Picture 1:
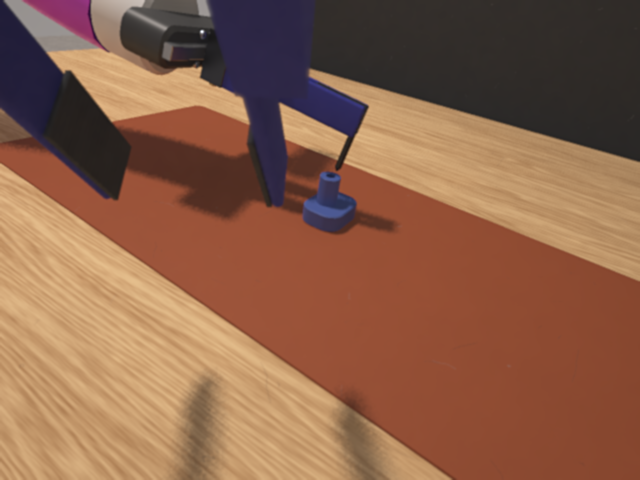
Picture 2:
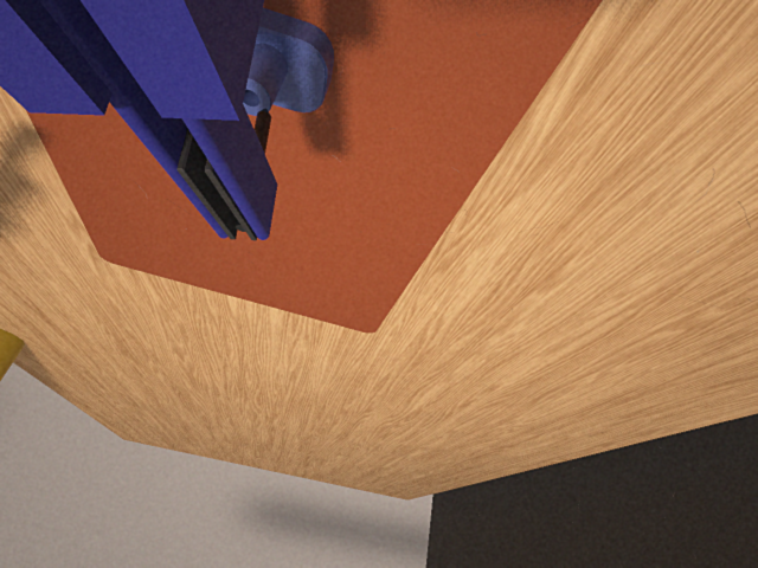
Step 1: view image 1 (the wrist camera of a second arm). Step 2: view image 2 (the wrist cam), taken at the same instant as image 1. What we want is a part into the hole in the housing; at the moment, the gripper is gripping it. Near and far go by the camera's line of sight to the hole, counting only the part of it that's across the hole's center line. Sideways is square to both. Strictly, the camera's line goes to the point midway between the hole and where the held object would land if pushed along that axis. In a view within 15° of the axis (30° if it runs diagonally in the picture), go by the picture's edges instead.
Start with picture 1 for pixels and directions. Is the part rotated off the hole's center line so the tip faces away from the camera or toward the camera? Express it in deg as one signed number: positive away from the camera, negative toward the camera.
-3
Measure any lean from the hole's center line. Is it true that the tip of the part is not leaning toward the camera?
No
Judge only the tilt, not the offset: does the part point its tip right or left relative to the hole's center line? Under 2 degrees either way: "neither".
Left
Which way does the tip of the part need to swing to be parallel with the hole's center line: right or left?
Right
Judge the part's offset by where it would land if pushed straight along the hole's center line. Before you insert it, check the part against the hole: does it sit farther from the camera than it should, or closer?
Farther
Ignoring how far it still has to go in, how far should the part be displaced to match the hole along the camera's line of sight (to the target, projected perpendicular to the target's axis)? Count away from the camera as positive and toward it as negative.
-5.2 mm
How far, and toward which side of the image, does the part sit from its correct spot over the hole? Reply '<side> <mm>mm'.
right 3.4mm
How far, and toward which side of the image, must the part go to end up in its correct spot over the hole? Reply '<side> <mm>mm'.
left 3.4mm
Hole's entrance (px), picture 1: [330, 176]
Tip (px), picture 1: [336, 170]
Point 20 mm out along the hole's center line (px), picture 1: [335, 149]
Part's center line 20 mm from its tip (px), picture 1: [347, 145]
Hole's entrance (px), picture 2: [249, 98]
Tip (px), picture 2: [265, 109]
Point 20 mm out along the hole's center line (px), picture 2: [229, 136]
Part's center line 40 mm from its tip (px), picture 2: [246, 211]
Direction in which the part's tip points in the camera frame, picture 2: [0.06, -0.94, 0.35]
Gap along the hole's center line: 2.2 mm
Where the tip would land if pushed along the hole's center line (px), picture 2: [267, 105]
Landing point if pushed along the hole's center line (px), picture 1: [335, 173]
